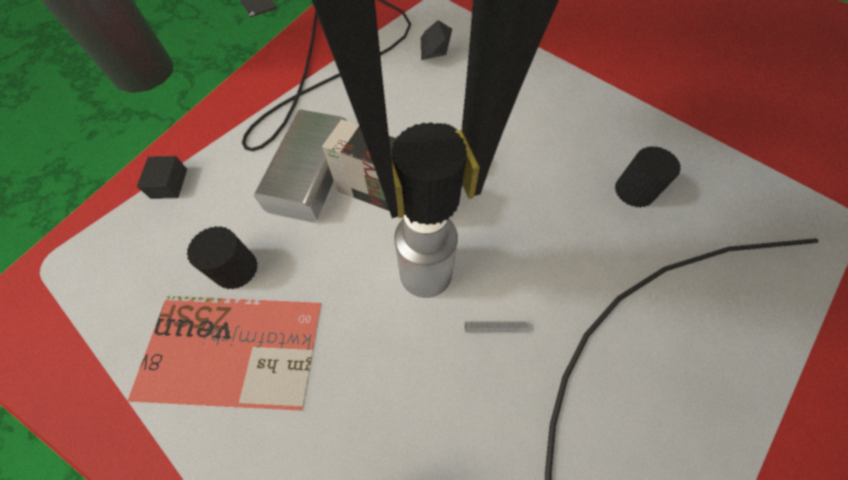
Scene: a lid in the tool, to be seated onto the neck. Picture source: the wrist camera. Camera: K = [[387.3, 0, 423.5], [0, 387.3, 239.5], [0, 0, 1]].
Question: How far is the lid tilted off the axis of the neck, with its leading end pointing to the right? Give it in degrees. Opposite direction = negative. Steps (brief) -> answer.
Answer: Leading end at x=428, y=197
20 mm back along its center line: x=429, y=165
If it were straight, that would be at x=428, y=165
The difference has a component of 0.2 px to the right
At about 2.87 px/mm, that's 0.2 / 2.87 = 0.1 mm
Its back end leans asin(0.1 / 20) = 0° that way
Final answer: 0
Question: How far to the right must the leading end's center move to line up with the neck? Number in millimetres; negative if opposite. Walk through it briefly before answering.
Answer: Leading end at x=428, y=197, neck at x=426, y=213
Gap along the axis ≈ 11.4 mm
Pushed straight on, it lands at x=428, y=212
Its miss has a component of 2.0 px to the right
Scale that way ≈ 2.38 px/mm
Offset = 2.0 / 2.38 = 0.8 mm
Final answer: -0.8
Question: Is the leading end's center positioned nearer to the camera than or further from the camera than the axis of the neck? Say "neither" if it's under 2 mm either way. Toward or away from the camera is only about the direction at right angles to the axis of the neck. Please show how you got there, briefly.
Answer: Leading end at x=428, y=197, neck at x=426, y=213
Gap along the axis ≈ 11.4 mm
Pushed straight on, it lands at x=428, y=212
Its miss has a component of 0.5 px further from the camera
Scale that way ≈ 2.03 px/mm
Offset = 0.5 / 2.03 = 0.2 mm
Final answer: neither
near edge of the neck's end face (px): x=426, y=233
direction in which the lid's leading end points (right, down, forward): [0.00, 0.46, 0.89]
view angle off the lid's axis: 34°
